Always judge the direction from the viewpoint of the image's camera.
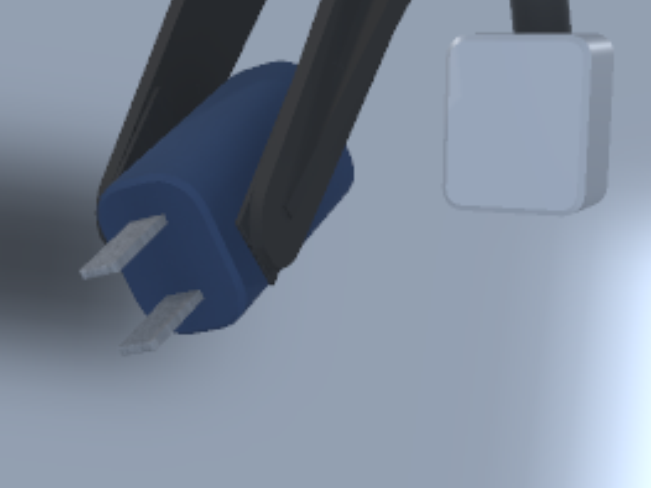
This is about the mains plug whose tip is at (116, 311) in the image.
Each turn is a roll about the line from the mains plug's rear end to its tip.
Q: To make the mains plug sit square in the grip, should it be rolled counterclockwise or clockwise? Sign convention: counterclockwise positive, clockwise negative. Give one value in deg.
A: -15
